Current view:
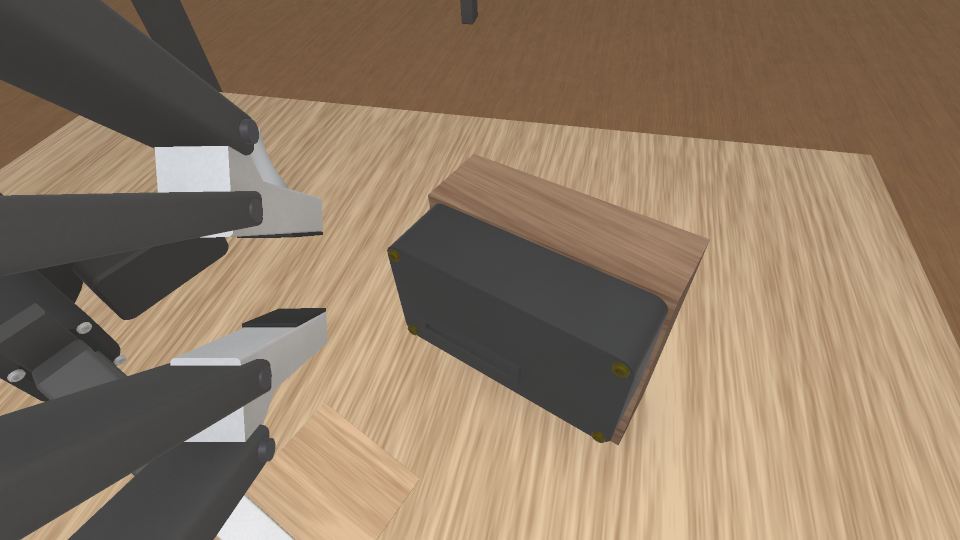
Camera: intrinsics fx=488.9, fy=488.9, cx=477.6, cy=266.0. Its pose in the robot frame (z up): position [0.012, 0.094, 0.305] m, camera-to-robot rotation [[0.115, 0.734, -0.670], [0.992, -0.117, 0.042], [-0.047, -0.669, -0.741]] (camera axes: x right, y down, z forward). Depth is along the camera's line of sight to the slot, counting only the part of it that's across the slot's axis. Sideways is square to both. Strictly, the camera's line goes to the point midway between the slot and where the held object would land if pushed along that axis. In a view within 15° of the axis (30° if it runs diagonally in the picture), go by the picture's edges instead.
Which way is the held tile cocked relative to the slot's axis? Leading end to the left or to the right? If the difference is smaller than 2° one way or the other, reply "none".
none

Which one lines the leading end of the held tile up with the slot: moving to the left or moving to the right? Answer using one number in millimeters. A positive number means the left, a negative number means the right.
-7.5

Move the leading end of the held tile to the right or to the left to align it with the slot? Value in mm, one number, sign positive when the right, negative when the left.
7.5

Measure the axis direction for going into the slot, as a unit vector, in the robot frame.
[-0.76, 0.65, 0.00]

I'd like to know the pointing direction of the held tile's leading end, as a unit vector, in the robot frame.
[-0.75, 0.65, 0.04]

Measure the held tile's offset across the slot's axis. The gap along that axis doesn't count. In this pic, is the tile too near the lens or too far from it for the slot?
Too near

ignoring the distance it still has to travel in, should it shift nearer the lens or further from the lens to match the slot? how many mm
further from the lens, 12.0 mm

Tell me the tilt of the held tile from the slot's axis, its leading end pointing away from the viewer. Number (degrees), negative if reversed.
-2

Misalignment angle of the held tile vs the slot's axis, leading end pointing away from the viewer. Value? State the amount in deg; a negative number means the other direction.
-2

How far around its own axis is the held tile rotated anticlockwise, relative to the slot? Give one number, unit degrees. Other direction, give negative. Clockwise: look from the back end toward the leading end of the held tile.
-16

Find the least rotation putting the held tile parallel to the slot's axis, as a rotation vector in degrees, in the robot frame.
[-2, -2, 0]
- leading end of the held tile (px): [371, 440]
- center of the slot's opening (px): [466, 349]
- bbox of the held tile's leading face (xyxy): [324, 401, 419, 479]
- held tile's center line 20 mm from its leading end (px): [337, 482]
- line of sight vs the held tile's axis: 82°
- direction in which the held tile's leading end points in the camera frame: [0.56, -0.66, 0.50]
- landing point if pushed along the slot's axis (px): [461, 331]
